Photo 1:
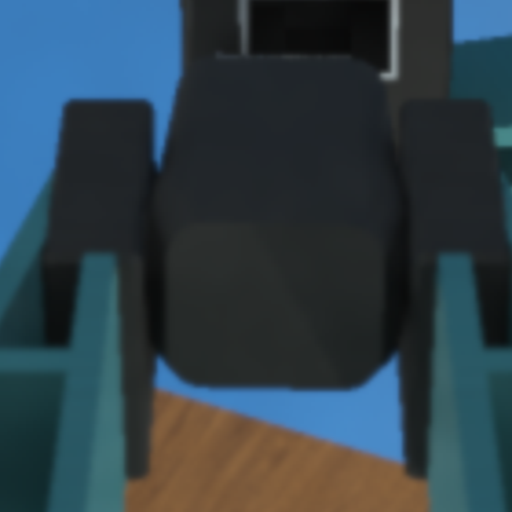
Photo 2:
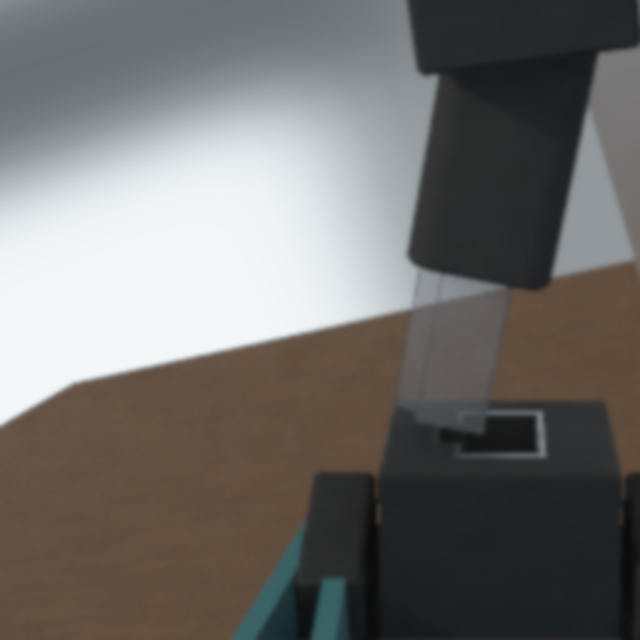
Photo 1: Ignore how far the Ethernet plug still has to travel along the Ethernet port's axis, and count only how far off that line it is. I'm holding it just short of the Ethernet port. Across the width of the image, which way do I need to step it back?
To the right.
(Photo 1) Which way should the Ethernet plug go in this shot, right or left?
It should go right.
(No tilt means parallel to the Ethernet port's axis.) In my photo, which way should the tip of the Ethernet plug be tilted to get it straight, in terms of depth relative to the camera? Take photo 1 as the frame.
Toward the camera
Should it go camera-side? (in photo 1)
Yes.
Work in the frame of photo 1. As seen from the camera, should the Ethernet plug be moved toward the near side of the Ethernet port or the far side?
near
